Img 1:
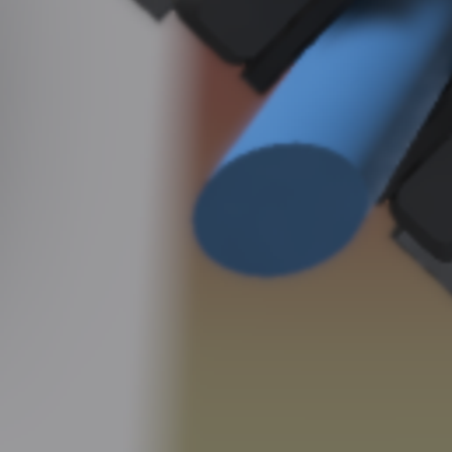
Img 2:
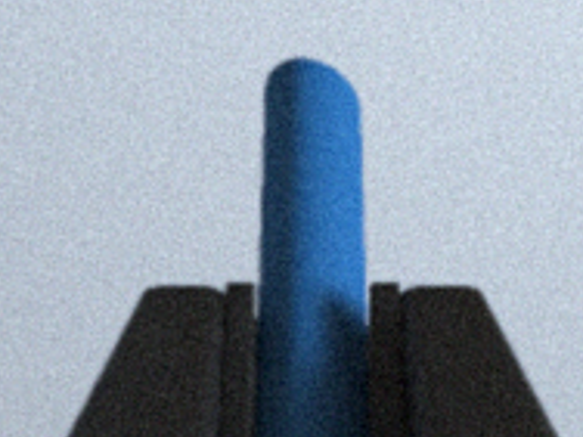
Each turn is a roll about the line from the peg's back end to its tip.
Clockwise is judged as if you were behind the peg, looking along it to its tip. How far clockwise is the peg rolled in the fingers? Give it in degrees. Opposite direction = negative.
-24
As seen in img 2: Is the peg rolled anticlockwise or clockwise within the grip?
Anticlockwise
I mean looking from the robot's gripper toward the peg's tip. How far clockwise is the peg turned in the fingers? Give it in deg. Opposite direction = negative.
-24
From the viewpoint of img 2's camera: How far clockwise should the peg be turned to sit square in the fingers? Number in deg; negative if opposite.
24
